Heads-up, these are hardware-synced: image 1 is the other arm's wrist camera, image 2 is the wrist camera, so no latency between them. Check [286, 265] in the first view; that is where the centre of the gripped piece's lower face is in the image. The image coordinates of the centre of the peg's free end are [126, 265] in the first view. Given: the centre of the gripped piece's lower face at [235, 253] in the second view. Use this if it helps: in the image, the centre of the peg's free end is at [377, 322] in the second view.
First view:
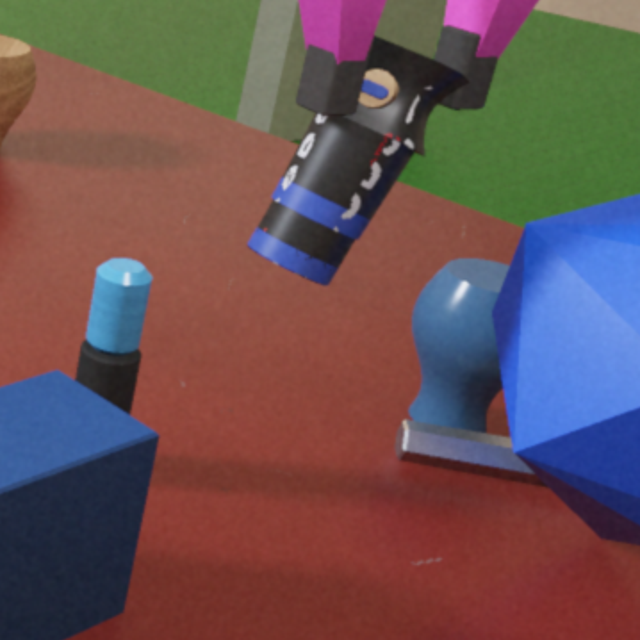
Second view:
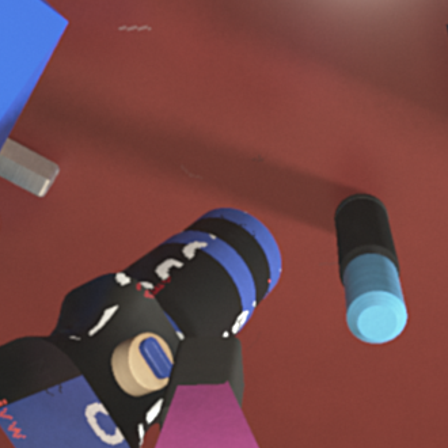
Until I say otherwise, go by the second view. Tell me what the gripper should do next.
Swing the gripped piece's rear end 23° to the right and 2° toward the viewer, pivoting on its leading end. Shift the gripped piece 26.0 mm to the right and 17.9 mm away from the viewer. Then slide it straight on.
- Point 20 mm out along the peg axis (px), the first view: [141, 177]
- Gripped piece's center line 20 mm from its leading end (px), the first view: [337, 178]
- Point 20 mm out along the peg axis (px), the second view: [387, 386]
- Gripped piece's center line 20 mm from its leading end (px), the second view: [173, 311]
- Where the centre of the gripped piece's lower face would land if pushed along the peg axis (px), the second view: [238, 238]
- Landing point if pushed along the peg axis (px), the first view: [280, 292]
